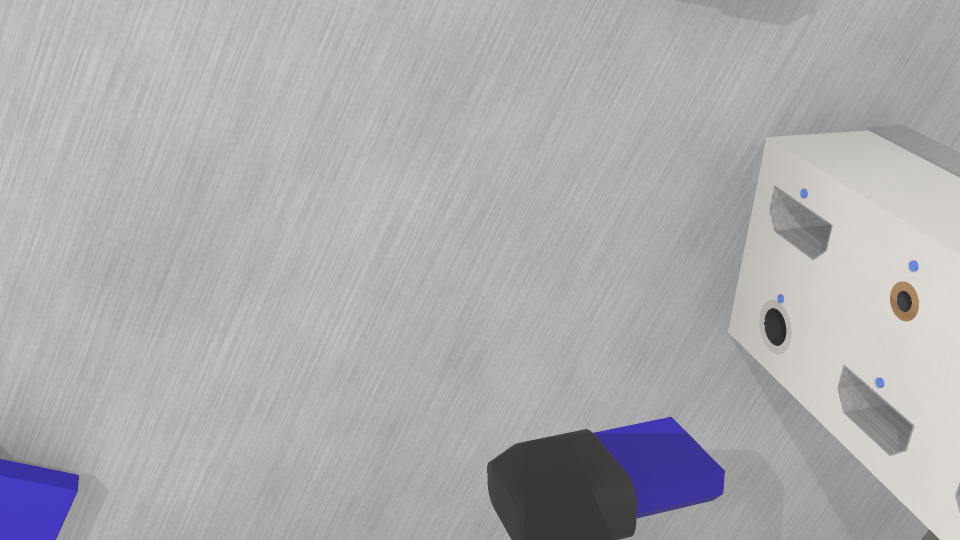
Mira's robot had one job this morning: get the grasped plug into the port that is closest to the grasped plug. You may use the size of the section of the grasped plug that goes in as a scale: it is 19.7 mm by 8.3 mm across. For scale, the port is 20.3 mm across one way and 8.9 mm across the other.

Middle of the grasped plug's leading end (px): (696,461)
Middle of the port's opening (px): (871,413)
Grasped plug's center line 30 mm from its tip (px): (546,494)
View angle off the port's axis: 53°
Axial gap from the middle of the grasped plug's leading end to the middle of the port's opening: 37 mm
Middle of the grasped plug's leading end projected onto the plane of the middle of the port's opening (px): (862,432)
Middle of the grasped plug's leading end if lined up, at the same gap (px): (703,441)

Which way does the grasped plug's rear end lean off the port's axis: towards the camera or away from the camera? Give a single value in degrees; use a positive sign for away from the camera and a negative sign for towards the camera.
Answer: +2

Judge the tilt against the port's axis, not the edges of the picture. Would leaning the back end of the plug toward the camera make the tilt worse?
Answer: No

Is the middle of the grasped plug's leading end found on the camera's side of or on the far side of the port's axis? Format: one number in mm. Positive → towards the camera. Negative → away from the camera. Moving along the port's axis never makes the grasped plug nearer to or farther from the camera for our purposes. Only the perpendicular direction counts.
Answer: -4

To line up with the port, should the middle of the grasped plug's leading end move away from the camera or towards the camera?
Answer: Towards

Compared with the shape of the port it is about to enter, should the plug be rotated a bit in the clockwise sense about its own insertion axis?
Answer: Yes

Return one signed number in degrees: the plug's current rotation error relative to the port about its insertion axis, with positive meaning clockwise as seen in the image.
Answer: -7
